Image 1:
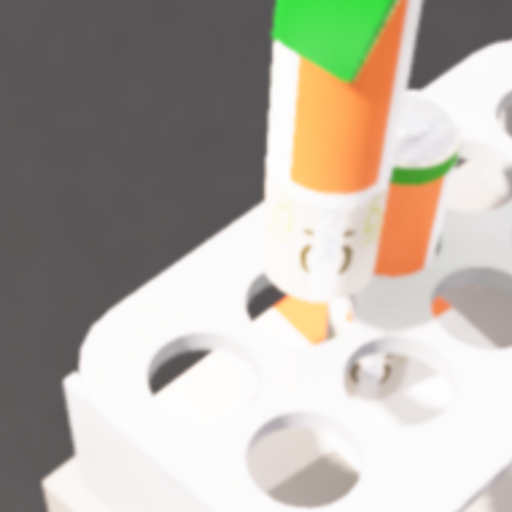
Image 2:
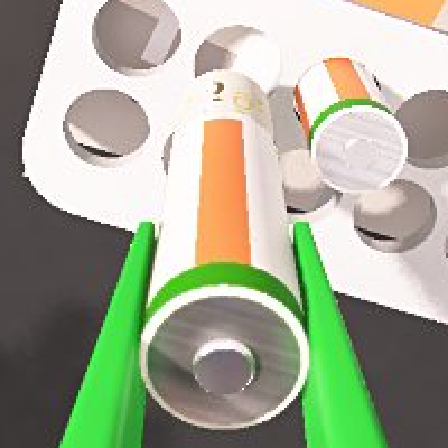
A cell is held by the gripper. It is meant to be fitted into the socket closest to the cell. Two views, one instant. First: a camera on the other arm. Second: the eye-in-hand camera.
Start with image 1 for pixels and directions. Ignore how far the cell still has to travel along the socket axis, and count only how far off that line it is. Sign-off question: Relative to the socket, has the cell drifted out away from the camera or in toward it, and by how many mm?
In toward the camera, 5 mm

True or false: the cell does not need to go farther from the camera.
False

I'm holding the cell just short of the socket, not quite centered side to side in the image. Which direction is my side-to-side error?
Rightward.

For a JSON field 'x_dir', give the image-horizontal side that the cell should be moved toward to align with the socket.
left

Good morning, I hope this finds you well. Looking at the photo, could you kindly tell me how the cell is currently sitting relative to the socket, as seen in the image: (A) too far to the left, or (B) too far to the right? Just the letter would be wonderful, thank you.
B
